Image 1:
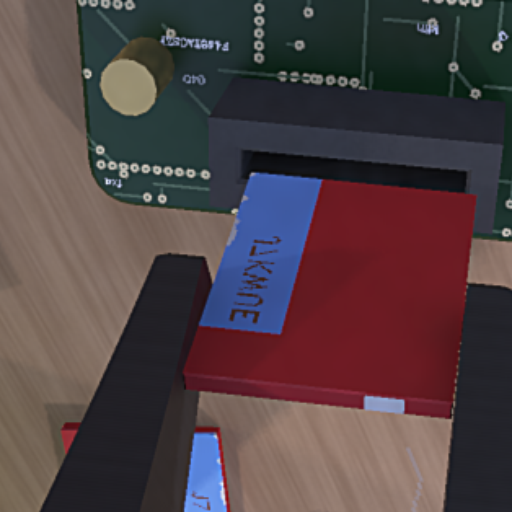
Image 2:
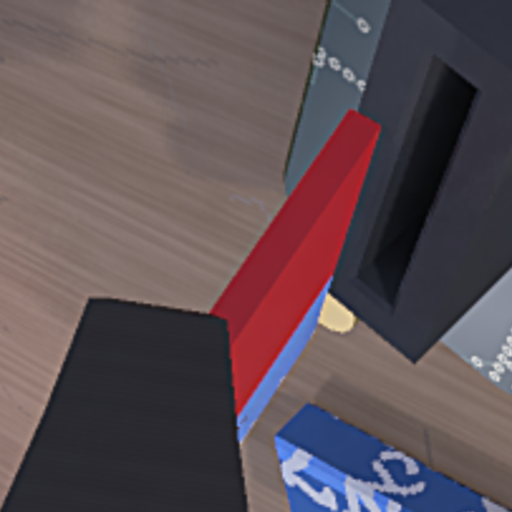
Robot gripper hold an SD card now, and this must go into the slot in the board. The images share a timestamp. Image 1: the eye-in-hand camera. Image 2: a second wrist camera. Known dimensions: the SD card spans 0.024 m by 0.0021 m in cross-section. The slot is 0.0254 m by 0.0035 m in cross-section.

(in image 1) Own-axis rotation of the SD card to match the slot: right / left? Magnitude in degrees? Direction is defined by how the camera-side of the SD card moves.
0 degrees
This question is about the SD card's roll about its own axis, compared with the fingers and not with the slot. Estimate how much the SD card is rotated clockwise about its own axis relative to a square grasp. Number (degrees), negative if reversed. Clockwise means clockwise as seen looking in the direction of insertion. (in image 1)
0
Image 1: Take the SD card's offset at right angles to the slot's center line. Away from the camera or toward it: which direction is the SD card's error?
Toward the camera.
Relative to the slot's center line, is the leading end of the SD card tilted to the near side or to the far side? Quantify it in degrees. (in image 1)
11 degrees to the near side
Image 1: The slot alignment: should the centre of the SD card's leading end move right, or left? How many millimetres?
2 mm left
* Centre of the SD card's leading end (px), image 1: (363, 190)
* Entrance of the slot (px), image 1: (352, 176)
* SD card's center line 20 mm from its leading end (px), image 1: (336, 310)
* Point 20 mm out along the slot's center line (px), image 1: (327, 255)
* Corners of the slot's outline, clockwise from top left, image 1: (239, 150), (467, 172), (464, 201), (240, 180)
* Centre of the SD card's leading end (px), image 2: (331, 228)
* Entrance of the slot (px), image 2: (406, 195)
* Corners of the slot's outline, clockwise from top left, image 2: (429, 56), (474, 91), (388, 310), (351, 280)
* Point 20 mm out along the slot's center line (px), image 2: (205, 387)
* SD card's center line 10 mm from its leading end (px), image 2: (253, 343)
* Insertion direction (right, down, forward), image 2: [0.66, -0.68, 0.31]
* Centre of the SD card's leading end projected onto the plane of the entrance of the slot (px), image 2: (397, 166)
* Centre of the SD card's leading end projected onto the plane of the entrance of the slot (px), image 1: (370, 167)
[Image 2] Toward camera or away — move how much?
2 mm away from the camera.
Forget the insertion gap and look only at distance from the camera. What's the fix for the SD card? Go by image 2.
Move it away from the camera.
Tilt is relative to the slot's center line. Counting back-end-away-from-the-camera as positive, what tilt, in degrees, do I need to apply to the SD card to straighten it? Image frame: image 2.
3 degrees
